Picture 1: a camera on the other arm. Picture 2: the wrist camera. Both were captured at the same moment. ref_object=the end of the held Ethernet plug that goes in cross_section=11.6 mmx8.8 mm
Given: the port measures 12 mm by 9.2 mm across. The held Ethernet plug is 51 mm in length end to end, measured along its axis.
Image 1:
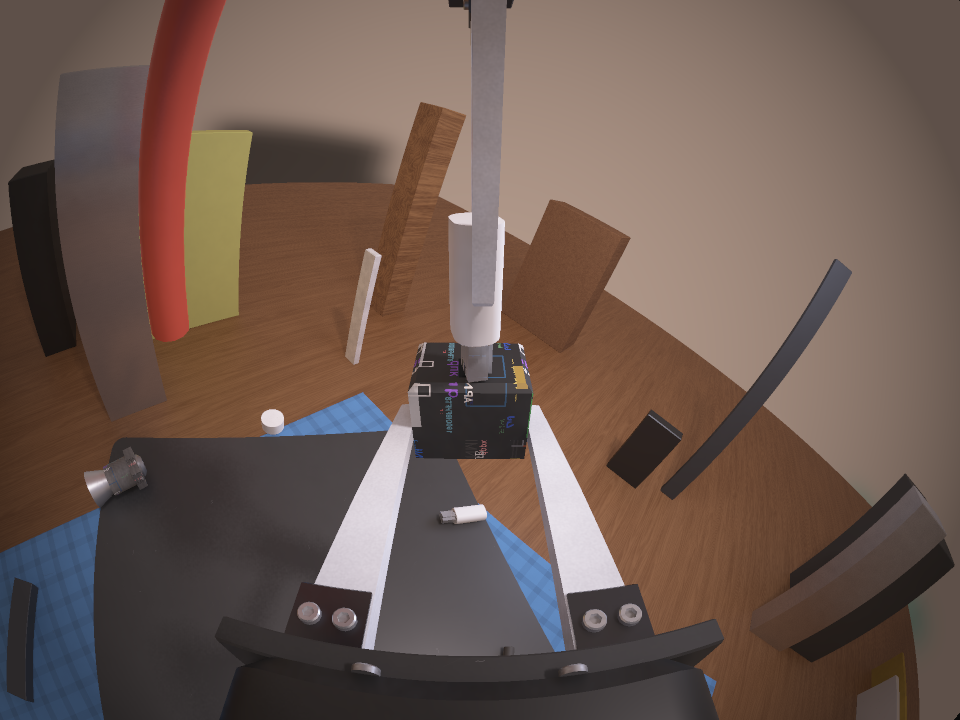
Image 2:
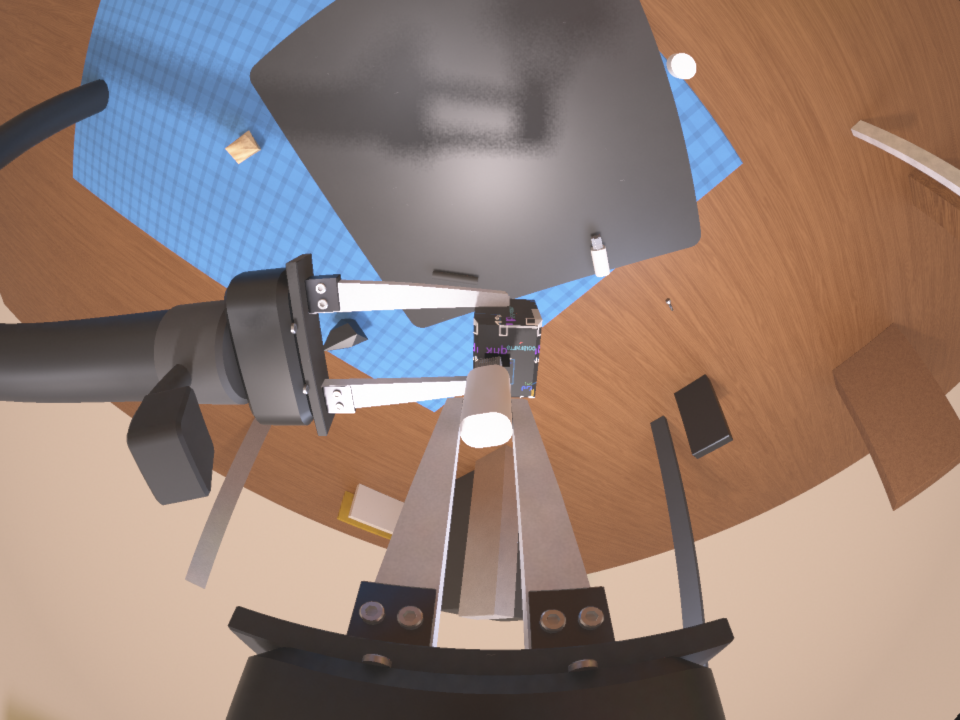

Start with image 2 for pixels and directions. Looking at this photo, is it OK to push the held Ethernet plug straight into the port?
Not yet. Twist the held Ethernet plug 13.1 degrees clockwise, as seen from its rear end. Move the held Ethernet plug 3.8 mm to the right and 1.9 mm toward the viewer. Then guide it straight in.

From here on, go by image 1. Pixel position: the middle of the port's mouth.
(468, 367)

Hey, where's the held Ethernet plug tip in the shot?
(474, 371)

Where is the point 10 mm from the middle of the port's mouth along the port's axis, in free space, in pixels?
(468, 342)

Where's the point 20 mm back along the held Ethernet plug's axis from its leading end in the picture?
(474, 318)

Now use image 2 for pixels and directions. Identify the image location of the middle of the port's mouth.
(497, 360)

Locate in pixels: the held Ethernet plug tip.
(489, 364)

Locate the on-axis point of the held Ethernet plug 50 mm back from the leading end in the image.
(485, 428)

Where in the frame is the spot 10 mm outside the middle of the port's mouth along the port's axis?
(497, 369)

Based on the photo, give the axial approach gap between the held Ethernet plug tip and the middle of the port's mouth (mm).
0.8 mm

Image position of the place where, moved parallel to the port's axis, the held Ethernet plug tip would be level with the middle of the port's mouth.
(489, 363)

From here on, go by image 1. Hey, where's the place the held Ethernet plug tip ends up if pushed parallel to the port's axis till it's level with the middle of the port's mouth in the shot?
(474, 373)

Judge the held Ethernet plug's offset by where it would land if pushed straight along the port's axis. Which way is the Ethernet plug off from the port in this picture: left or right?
right

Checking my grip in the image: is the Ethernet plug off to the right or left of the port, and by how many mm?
Right, 2.1 mm
